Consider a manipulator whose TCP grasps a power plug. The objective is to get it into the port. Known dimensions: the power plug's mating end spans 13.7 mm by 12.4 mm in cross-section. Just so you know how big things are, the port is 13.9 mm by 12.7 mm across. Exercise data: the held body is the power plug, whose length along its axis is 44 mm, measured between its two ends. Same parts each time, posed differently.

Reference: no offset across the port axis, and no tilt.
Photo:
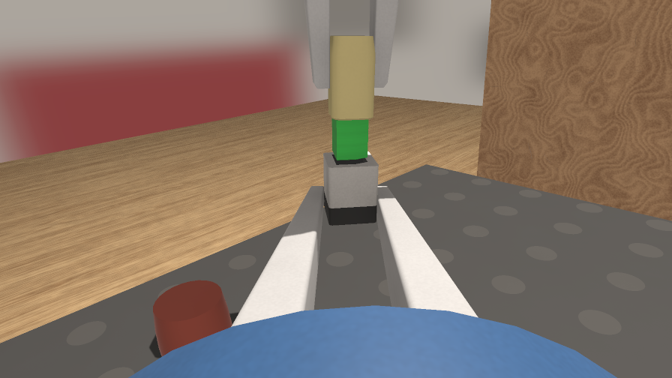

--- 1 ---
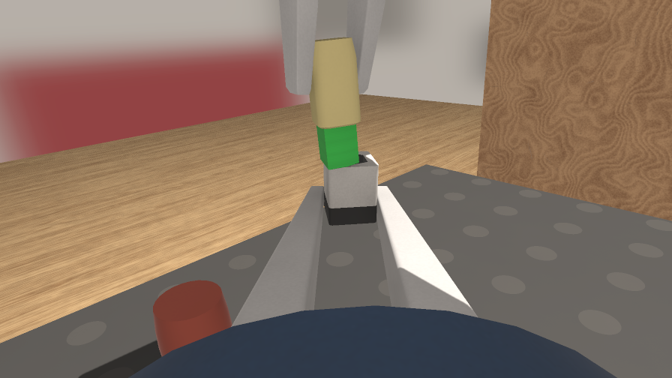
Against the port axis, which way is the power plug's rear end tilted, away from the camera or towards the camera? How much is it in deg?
towards, 1 degree
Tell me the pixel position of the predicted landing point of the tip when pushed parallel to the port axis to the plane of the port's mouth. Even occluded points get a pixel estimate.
(339, 163)

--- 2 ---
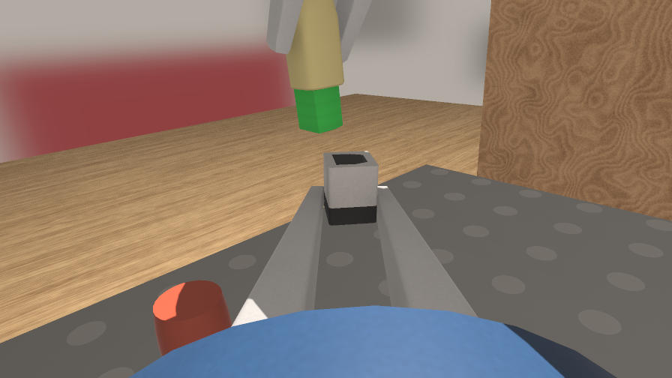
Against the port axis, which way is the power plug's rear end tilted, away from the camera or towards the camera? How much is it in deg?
towards, 1 degree
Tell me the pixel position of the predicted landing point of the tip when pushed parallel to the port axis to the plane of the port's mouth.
(323, 159)

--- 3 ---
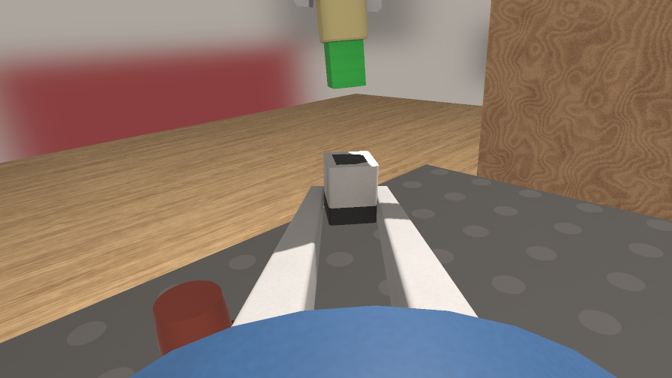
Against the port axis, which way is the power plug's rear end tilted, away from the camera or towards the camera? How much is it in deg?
away, 3 degrees
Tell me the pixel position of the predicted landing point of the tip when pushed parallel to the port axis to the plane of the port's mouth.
(346, 160)

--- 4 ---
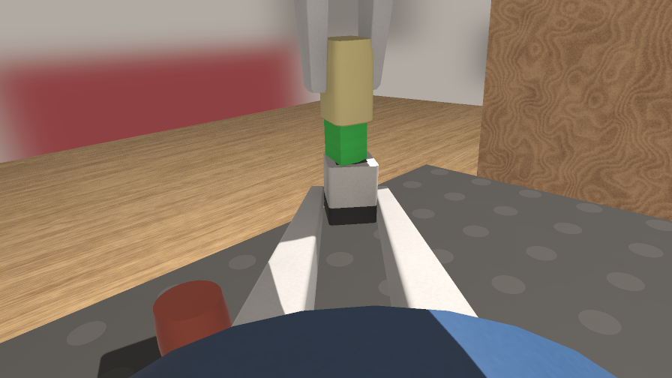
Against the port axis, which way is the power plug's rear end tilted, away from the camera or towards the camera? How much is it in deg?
towards, 5 degrees
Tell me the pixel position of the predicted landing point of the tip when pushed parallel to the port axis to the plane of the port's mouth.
(347, 160)

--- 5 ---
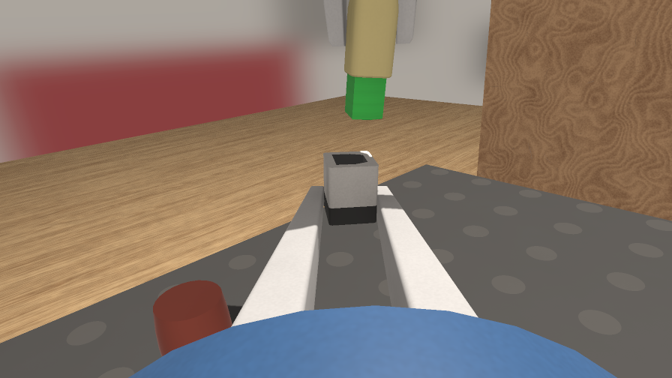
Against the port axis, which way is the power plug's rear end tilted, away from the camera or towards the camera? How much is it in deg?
towards, 1 degree
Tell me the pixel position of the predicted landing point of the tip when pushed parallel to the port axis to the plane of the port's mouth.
(362, 156)

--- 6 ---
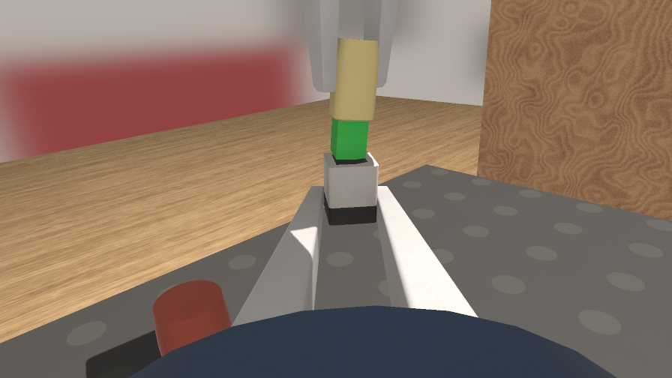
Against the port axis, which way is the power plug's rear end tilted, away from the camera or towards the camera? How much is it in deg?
away, 1 degree
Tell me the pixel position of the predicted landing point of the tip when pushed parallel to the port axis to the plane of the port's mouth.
(348, 156)
